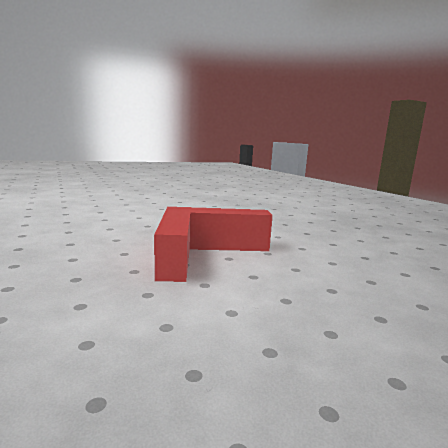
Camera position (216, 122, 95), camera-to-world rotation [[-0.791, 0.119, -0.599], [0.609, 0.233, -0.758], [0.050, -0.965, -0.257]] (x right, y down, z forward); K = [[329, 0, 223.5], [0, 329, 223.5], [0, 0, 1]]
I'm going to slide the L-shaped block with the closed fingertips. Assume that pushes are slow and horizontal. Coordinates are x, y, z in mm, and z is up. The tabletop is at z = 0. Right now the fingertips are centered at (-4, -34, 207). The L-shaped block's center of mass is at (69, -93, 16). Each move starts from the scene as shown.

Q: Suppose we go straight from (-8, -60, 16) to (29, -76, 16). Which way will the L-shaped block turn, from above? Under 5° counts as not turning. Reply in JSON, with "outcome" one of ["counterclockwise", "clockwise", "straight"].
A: {"outcome": "straight"}

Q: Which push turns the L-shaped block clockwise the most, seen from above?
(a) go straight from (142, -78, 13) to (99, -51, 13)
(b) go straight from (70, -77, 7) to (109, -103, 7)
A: (b)

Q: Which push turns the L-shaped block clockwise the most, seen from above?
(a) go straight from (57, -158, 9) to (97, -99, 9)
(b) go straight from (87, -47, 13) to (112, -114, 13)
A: (b)

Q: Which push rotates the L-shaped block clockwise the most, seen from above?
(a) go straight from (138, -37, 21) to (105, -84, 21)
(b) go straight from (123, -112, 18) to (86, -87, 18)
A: (a)

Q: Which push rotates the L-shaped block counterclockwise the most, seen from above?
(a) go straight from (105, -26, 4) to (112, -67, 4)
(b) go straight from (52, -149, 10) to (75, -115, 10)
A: (b)
